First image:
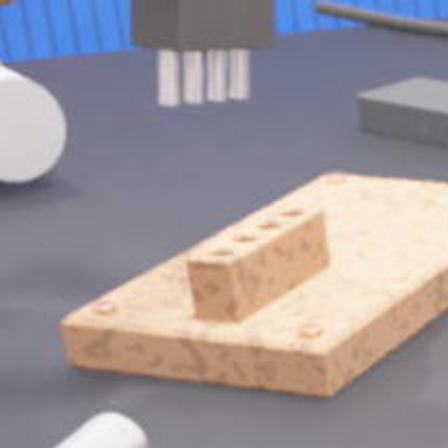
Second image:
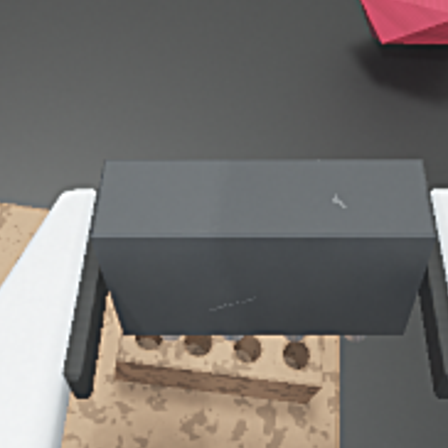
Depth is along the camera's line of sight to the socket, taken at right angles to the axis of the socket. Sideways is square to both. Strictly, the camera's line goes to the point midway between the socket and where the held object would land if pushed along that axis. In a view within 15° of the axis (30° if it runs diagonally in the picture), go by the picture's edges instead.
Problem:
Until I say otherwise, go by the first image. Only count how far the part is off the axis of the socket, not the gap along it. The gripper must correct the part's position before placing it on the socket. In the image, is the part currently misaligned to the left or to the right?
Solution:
To the left
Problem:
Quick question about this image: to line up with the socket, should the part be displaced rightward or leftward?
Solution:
It should be displaced rightward.
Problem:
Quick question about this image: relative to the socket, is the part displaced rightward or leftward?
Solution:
It's displaced leftward.
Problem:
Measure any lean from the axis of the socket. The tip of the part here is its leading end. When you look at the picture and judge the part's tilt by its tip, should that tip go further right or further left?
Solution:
The tip should go further right.
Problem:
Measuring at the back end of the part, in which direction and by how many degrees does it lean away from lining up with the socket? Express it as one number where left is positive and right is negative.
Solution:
-9°
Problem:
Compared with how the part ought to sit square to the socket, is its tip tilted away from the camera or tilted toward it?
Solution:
Toward it
